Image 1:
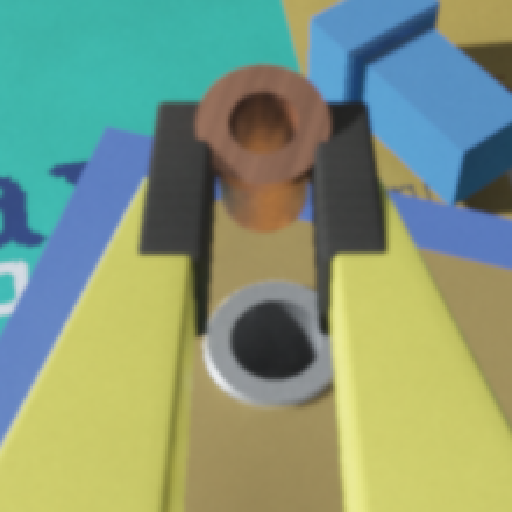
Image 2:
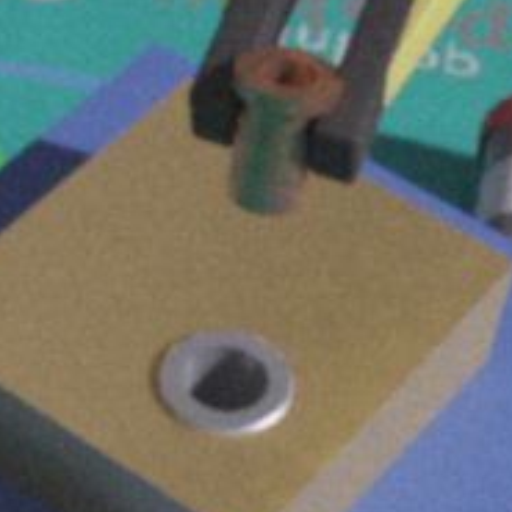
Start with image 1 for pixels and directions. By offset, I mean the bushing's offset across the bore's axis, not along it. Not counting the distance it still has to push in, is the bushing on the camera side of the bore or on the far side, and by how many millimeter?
On the camera side, 1.2 mm.
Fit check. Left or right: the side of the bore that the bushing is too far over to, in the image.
Left
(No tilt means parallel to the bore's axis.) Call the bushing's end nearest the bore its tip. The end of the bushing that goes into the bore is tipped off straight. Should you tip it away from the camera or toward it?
toward
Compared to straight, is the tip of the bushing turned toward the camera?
No
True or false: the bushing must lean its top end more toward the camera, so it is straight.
False
